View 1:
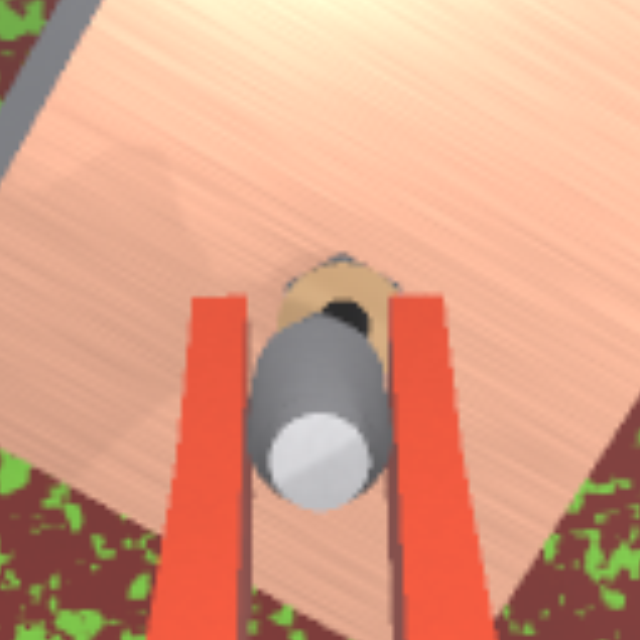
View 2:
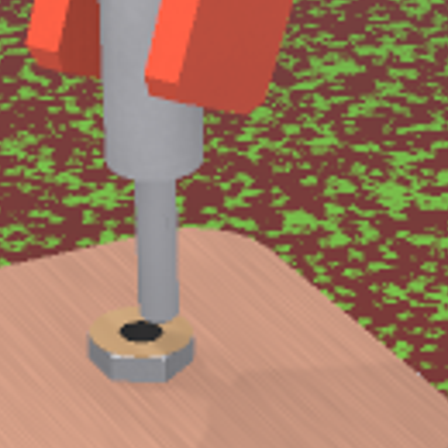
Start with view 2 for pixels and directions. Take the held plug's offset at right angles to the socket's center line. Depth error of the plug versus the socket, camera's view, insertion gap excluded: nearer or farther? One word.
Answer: nearer
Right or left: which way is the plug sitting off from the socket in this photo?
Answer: right
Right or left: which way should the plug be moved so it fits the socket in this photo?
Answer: left
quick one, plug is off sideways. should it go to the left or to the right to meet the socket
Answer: to the left
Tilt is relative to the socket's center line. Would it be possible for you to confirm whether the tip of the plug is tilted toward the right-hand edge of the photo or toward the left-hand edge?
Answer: It is tilted toward the right-hand edge.
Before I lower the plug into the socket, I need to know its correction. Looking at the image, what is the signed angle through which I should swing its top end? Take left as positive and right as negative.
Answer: -2°
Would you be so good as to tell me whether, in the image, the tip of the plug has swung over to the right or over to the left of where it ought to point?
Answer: It has swung 2° over to the right.
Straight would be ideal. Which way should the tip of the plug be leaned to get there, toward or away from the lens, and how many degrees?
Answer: Toward the lens, 3°
